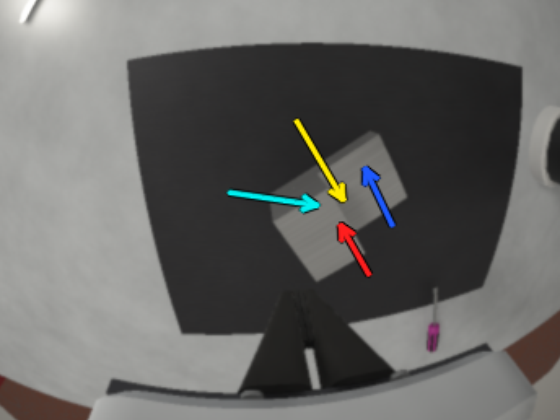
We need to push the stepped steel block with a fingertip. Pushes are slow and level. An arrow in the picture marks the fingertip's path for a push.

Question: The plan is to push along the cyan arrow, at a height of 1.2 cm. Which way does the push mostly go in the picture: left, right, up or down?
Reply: right

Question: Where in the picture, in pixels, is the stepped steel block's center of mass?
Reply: (331, 209)

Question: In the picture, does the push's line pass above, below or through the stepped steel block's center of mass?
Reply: Through it

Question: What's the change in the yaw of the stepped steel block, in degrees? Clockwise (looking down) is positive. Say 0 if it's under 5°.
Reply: 0
